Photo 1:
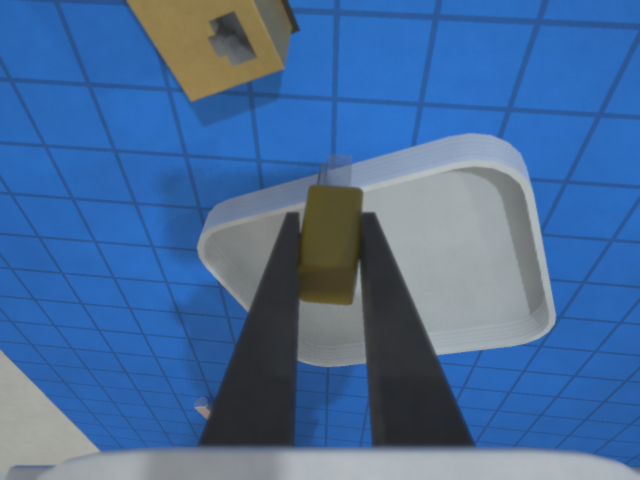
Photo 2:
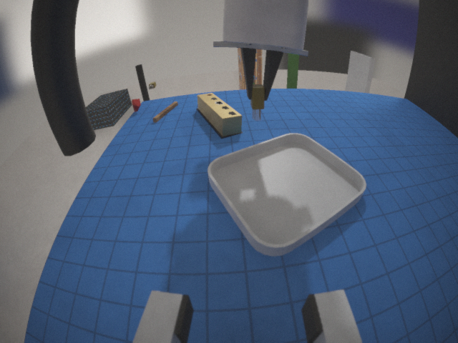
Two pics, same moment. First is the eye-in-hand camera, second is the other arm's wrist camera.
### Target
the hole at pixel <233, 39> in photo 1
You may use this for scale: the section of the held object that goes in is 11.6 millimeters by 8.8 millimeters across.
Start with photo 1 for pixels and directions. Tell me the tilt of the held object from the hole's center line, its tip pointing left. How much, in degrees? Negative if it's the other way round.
-4

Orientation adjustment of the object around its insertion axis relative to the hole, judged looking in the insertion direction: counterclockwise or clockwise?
counterclockwise

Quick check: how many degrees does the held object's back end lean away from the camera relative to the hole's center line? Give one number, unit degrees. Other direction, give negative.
2

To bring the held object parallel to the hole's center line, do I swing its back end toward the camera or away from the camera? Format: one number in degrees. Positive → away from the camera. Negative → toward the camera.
-2

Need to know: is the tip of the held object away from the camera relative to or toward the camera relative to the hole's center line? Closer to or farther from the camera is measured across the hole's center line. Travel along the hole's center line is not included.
away

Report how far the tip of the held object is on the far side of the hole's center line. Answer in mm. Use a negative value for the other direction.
29
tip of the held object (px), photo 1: [339, 170]
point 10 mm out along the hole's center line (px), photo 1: [226, 59]
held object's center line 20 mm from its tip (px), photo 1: [333, 220]
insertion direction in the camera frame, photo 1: [0.03, -0.72, 0.69]
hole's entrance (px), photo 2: [232, 113]
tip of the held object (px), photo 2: [257, 118]
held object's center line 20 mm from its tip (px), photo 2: [257, 103]
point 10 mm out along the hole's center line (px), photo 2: [232, 106]
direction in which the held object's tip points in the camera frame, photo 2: [0.06, 0.76, 0.64]
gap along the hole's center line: 7 mm
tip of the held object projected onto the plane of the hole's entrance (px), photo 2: [256, 123]
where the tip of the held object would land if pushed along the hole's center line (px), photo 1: [339, 155]

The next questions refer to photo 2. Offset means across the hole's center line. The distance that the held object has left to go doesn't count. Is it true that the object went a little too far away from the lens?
No

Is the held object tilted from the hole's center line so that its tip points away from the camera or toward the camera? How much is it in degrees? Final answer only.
2 degrees away

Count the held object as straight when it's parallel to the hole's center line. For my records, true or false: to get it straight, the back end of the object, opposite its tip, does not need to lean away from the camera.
False
